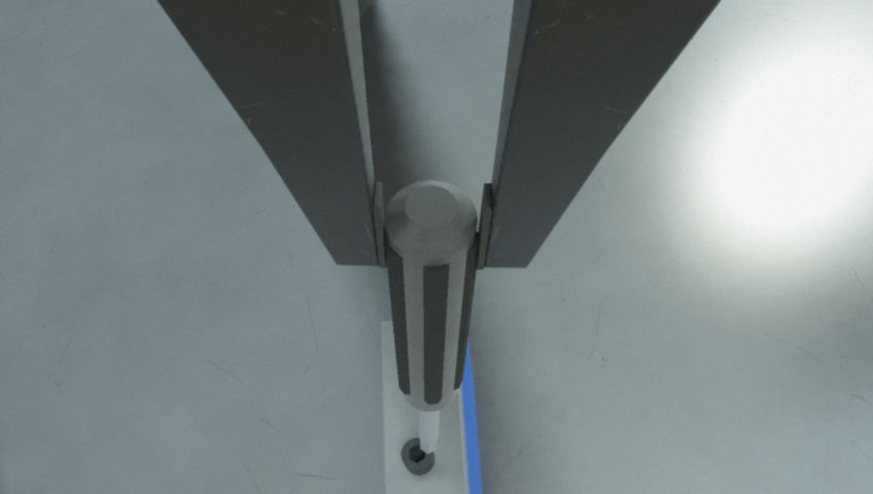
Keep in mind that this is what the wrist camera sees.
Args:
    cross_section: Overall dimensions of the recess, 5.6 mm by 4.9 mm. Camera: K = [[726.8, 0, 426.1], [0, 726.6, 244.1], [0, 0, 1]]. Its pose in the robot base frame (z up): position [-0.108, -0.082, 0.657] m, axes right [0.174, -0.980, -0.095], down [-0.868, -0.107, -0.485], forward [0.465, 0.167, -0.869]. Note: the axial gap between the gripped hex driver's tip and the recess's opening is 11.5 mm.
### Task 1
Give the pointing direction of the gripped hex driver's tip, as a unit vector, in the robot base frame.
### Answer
[-0.04, 0.09, -1.00]

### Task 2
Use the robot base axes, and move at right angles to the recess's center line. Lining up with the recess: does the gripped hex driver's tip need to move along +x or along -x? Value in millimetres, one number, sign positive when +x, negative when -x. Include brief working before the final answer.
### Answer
Move right ≈ -4.5 mm, along [0.17, -0.98, 0.00]
Move down in the image ≈ -0.3 mm, along [-0.98, -0.17, 0.00]
x: -4.5 × 0.17 + -0.3 × -0.98 = -0.5 mm
Answer: -0.5

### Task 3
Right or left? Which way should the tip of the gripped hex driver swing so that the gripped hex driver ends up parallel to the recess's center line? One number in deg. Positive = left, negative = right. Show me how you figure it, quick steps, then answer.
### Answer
Tip at [428, 444]
50 mm back along its center line: [429, 383]
If it were straight, that would be at [407, 389]
The difference has a component of 21.5 px right
At about 4.49 px/mm, that's 21.5 / 4.49 = 4.8 mm
Its tail end leans asin(4.8 / 50) = 6° that way, so its tip points left
Answer: -6

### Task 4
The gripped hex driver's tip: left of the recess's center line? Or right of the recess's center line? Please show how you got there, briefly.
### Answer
Tip at [428, 444], recess at [416, 453]
Gap along the axis ≈ 11.5 mm
Pushed straight in, it lands at [432, 454]
Its miss has a component of 15.2 px right
Scale that way ≈ 3.37 px/mm
Offset = 15.2 / 3.37 = 4.5 mm
Answer: Right

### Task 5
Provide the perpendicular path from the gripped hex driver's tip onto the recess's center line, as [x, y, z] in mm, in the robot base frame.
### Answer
[-0.5, 4.5, 0.0]

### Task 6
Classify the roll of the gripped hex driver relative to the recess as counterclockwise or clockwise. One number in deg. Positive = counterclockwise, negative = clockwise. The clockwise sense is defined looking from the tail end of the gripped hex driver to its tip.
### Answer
-4

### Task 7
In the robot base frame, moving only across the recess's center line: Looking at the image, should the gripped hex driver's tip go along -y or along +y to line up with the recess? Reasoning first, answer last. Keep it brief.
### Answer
Move right ≈ -4.5 mm, along [0.17, -0.98, 0.00]
Move down in the image ≈ -0.3 mm, along [-0.98, -0.17, 0.00]
y: -4.5 × -0.98 + -0.3 × -0.17 = 4.5 mm
Answer: +y

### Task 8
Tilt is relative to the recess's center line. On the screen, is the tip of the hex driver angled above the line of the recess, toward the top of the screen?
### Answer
No

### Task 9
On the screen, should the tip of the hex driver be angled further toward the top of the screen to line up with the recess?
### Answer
Yes

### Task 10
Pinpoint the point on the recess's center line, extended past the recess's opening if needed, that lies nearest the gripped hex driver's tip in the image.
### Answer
[412, 444]
